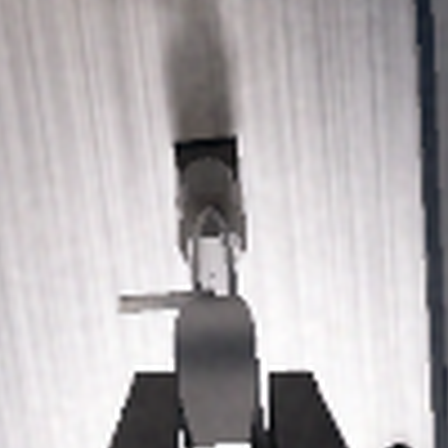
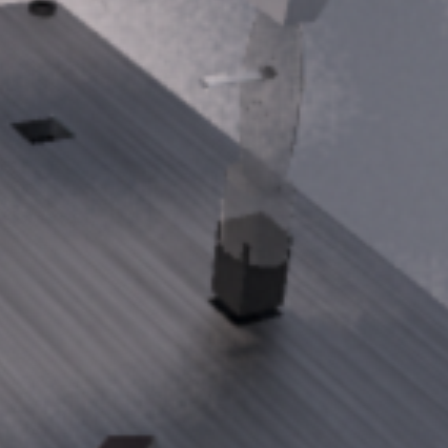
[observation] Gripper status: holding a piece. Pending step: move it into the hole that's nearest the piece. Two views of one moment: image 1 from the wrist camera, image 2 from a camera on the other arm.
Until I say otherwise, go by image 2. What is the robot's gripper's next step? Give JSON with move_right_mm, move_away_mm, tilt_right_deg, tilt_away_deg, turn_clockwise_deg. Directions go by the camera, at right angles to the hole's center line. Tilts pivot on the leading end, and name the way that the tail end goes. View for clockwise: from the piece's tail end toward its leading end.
{"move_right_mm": -0.1, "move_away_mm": 0.2, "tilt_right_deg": 0, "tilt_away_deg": 0, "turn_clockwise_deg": 0}
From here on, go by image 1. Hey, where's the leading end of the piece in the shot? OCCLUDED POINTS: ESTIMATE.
(208, 173)
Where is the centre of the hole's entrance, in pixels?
(207, 167)
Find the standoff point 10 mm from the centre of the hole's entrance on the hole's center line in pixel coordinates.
(209, 197)
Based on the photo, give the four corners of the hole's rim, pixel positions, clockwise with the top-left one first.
(174, 142), (235, 136), (240, 192), (180, 198)
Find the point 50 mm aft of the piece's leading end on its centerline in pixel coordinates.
(218, 355)
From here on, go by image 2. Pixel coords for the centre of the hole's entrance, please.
(245, 307)
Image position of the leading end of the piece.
(246, 298)
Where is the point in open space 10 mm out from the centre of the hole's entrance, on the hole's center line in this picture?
(251, 248)
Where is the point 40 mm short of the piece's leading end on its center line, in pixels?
(276, 45)
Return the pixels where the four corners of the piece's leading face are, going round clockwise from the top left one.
(210, 291), (254, 281), (283, 306), (239, 317)
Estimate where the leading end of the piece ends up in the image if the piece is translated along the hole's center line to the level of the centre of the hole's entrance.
(245, 308)
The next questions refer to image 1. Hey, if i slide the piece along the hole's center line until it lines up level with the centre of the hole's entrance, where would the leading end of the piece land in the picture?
(207, 169)
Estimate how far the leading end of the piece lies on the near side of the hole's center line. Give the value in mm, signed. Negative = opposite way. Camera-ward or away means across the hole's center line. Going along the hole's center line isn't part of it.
-0.2
